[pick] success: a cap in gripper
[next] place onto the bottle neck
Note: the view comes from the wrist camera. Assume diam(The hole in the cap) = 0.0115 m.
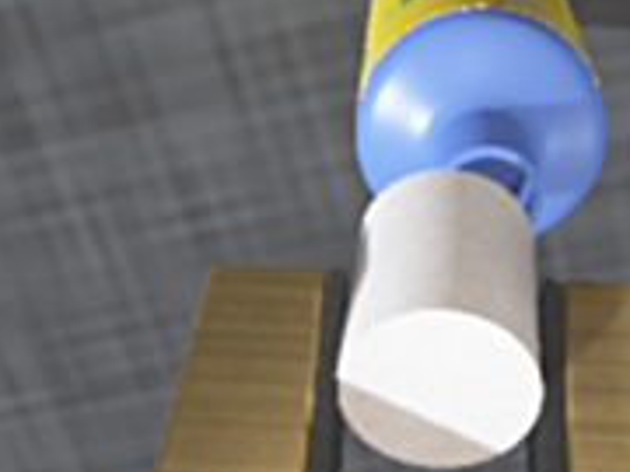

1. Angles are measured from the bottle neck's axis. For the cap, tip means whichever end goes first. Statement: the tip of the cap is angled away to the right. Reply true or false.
true
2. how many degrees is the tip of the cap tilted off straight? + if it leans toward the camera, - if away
+7°
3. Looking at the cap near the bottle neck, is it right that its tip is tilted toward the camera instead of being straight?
Yes
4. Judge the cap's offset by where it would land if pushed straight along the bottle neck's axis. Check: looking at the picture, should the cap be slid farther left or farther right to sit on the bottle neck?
Farther right
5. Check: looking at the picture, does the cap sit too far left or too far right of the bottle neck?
Too far left
